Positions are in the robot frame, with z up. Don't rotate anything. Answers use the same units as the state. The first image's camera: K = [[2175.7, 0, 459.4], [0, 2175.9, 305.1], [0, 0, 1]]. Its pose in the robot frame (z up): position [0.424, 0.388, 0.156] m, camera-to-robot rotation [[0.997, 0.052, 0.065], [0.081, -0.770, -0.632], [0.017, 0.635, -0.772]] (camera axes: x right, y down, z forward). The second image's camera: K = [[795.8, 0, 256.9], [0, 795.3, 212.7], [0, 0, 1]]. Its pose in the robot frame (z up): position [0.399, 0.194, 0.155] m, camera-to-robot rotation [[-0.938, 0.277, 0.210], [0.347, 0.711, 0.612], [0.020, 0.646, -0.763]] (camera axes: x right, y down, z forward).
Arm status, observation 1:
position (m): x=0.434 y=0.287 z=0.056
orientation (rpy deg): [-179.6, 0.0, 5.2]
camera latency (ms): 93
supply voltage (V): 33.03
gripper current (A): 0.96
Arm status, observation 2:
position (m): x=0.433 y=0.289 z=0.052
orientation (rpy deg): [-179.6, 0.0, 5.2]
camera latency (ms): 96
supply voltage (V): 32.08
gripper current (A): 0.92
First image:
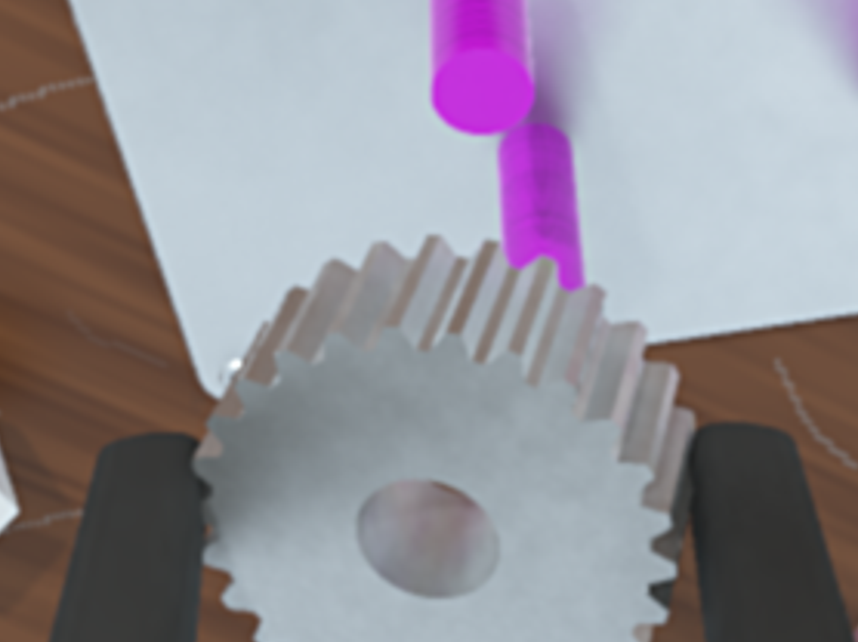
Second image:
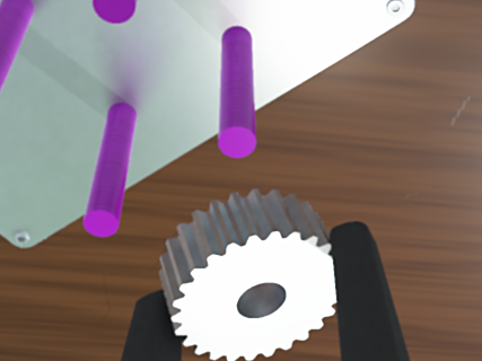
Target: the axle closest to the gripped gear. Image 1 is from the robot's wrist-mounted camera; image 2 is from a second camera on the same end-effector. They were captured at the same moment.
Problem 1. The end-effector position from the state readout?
x=0.433 y=0.289 z=0.052

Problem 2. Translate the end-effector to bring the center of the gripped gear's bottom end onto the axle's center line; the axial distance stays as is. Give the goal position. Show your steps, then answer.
Now at x=0.433 y=0.289 z=0.052
Move by x=0.002 y=0.002 z=0.000
x: 0.433 + 0.002 = 0.435
y: 0.289 + 0.002 = 0.291
z: 0.052 + 0.000 = 0.052
Answer: x=0.435 y=0.291 z=0.052

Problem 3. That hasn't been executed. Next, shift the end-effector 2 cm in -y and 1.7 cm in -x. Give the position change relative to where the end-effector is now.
x=-0.017 y=-0.020 z=0.000

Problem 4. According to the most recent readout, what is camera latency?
96 ms

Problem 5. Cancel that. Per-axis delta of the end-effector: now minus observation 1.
x=-0.001 y=0.002 z=-0.004
